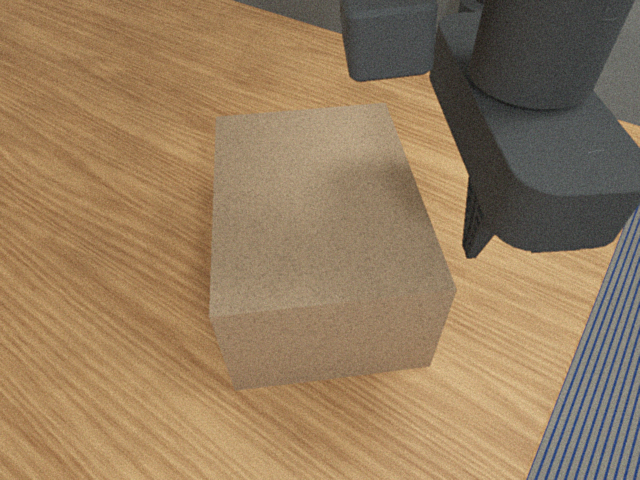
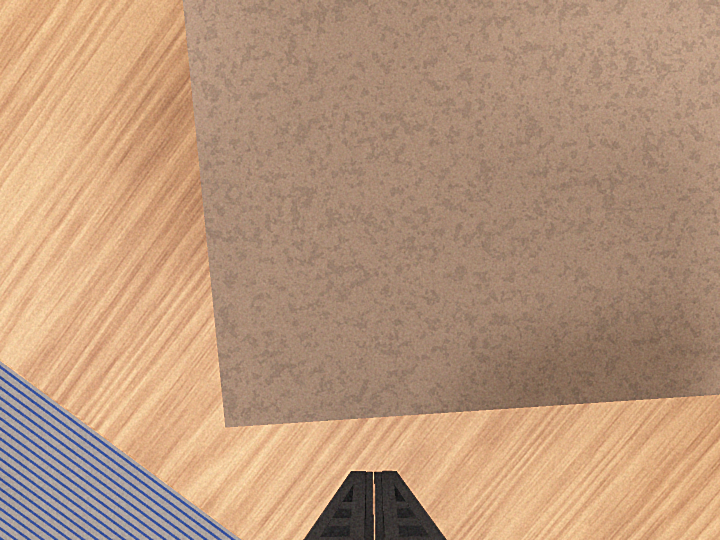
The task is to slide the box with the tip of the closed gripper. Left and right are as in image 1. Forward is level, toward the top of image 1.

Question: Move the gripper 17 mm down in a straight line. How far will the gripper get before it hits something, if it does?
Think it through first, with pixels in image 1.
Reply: Path of the gripper's tip: (468, 251) to (462, 270)
Height above the table: 74 mm to 58 mm
Nothing is in the way.
Answer: All the way
